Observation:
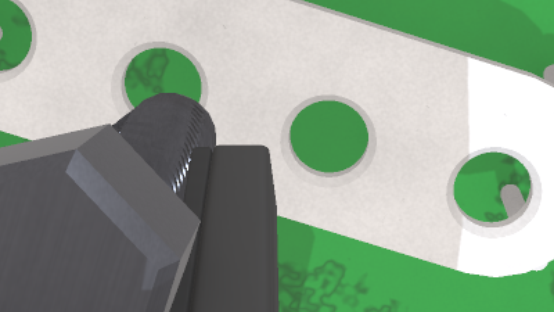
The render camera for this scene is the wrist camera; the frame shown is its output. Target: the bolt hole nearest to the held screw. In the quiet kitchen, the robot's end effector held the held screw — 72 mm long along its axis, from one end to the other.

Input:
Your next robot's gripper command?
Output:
Swing the held screw's tail end 6° down in the image, pivoting on its tip. Move the held screw 8 mm left and 2 mm up in the image. Then push it straight in.

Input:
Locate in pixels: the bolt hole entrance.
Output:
x=159, y=89

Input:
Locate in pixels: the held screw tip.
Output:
x=170, y=137

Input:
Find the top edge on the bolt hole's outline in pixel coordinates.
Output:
x=158, y=49

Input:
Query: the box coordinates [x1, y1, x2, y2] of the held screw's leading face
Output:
[128, 95, 212, 178]

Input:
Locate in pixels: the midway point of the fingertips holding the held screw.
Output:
x=118, y=179

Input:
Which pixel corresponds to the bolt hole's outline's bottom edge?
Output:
x=161, y=128

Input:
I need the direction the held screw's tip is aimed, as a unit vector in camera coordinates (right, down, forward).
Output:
[-0.03, -0.04, 1.00]

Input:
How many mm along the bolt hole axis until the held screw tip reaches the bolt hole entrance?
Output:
25 mm

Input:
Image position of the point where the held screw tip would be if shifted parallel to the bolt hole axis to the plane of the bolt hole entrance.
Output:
x=197, y=97

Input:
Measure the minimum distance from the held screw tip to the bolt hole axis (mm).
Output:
8
